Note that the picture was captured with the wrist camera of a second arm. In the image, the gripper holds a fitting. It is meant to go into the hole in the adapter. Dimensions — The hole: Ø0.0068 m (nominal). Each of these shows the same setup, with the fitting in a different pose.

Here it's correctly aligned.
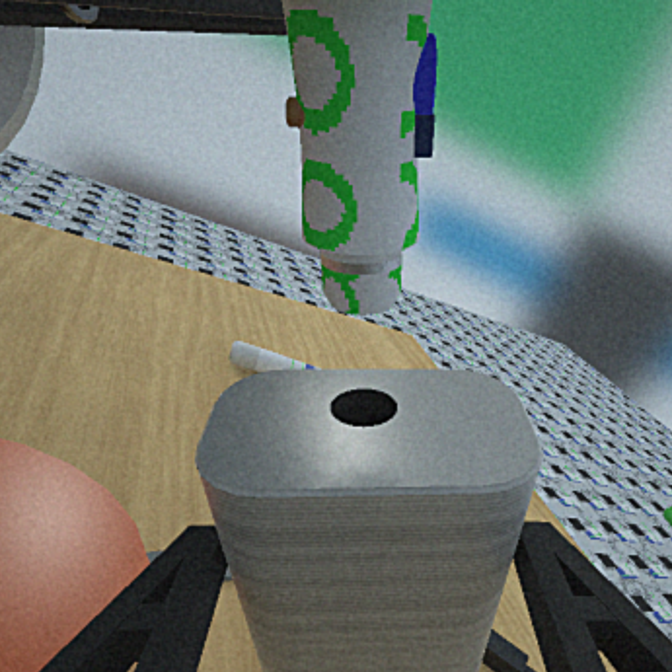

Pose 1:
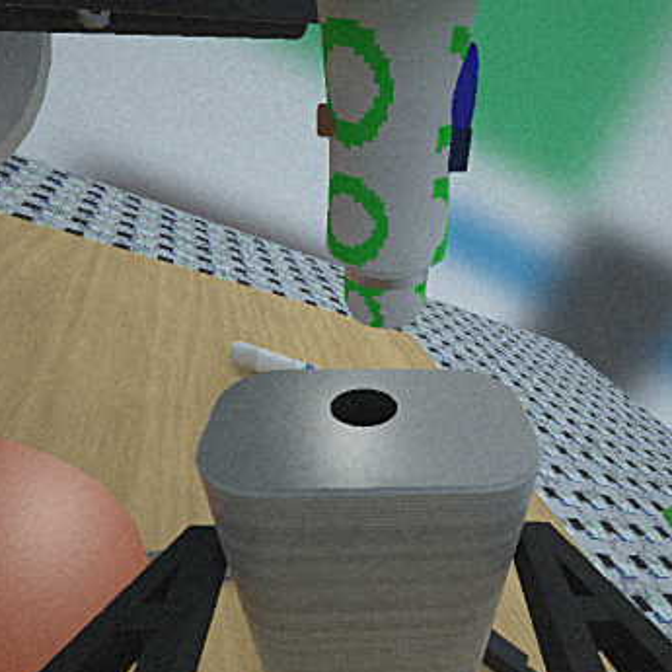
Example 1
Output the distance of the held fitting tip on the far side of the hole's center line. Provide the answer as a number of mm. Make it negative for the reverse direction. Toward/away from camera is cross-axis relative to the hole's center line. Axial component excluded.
-1.7
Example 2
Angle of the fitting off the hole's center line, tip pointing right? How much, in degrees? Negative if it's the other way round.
-1
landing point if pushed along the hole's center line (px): (382, 416)
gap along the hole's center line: 10.6 mm

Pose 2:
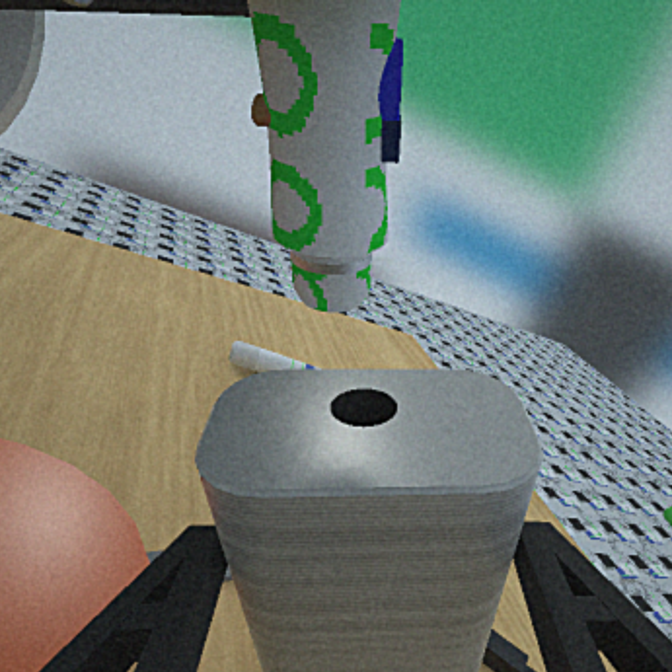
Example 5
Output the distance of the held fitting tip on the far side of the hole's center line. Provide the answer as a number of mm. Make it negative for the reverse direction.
1.1
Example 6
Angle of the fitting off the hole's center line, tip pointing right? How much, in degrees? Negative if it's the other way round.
-2
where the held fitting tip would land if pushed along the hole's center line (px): (338, 401)
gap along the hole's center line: 10.7 mm

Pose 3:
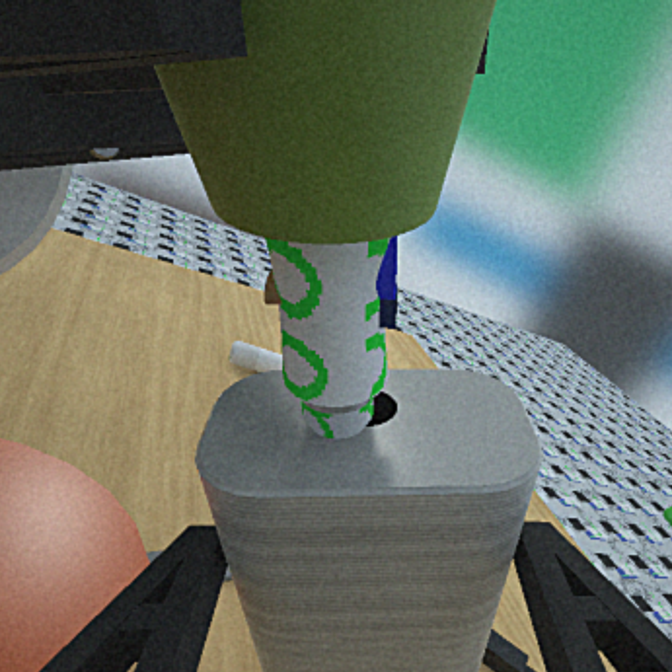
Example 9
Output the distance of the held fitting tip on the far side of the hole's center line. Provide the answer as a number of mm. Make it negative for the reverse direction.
-2.6
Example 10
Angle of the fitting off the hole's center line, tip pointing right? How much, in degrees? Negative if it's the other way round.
0
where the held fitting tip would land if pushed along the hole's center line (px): (338, 422)
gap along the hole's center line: 0.4 mm

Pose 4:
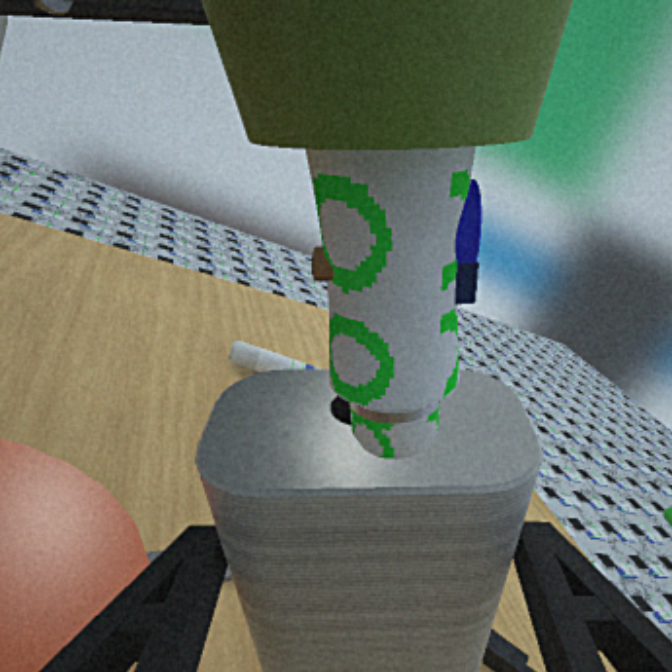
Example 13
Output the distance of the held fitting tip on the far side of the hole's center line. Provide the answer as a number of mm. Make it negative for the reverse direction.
-10.9
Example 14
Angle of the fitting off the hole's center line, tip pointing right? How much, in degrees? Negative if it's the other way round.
2
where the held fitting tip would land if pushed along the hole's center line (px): (393, 481)
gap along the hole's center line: 4.6 mm

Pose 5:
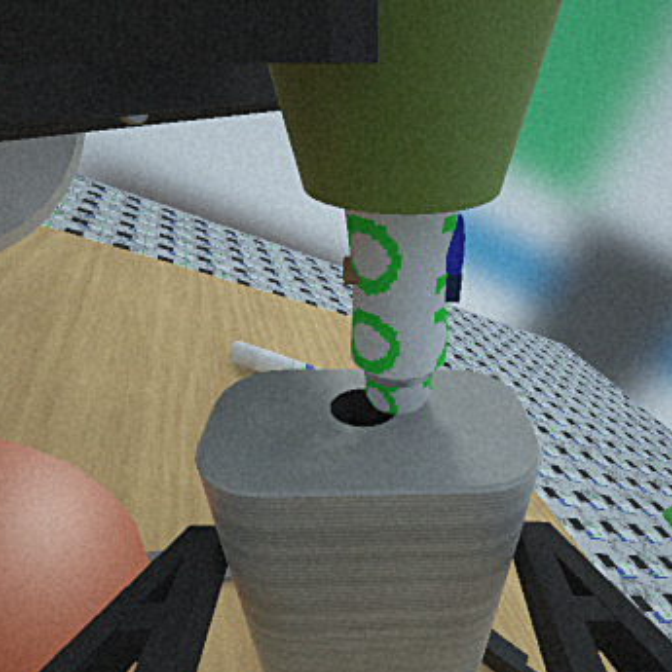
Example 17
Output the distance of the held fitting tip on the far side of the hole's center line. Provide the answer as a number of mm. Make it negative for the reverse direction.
1.3
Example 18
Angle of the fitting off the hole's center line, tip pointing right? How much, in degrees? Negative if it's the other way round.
1
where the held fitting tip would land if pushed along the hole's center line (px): (397, 400)
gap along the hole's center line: 0.3 mm

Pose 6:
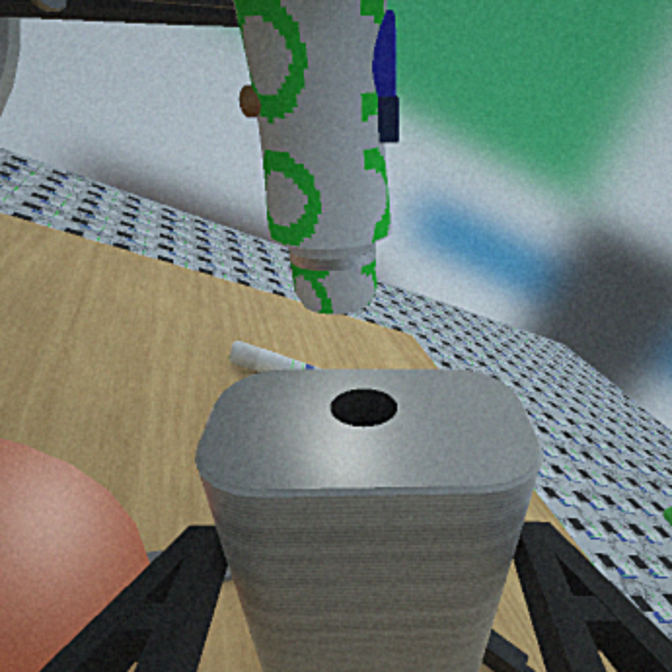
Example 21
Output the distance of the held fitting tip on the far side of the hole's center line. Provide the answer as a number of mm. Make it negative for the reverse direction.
-1.8
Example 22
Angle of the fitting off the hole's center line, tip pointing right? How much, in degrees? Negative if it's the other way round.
2
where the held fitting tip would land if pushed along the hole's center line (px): (343, 417)
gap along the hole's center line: 11.6 mm

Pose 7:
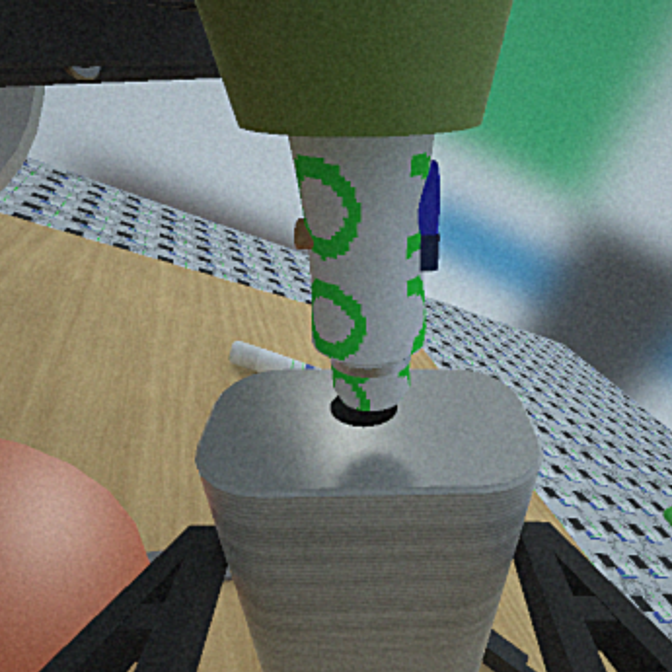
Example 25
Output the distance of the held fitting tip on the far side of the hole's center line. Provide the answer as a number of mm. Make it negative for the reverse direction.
-4.6
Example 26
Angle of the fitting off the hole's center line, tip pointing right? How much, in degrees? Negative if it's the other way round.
2
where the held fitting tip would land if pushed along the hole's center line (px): (372, 435)
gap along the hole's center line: 4.6 mm
